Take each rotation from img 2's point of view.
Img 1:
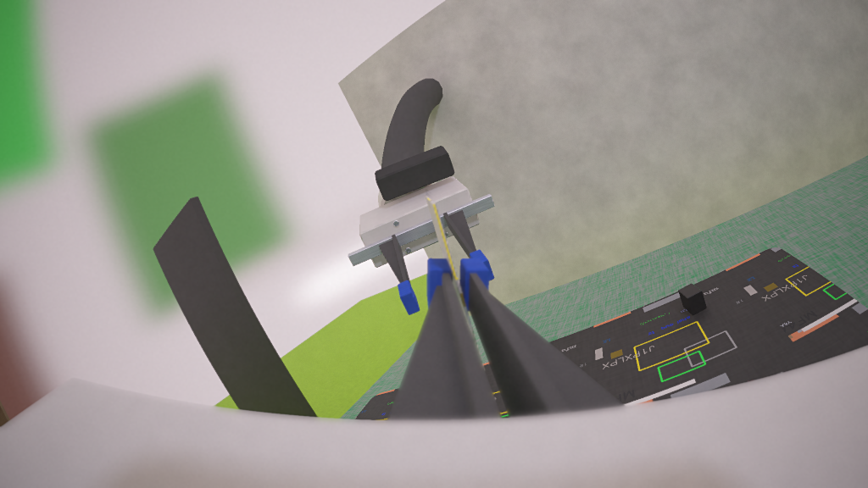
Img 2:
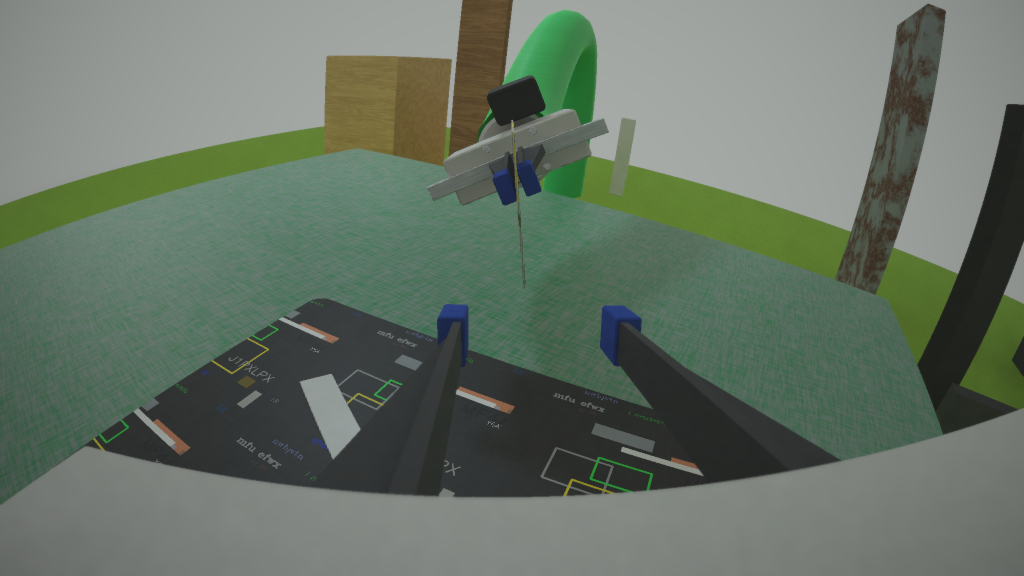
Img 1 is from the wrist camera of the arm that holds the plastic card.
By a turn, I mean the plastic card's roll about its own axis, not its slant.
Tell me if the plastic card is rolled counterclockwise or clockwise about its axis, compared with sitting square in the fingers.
Clockwise
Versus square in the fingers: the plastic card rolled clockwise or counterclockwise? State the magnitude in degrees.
18° clockwise
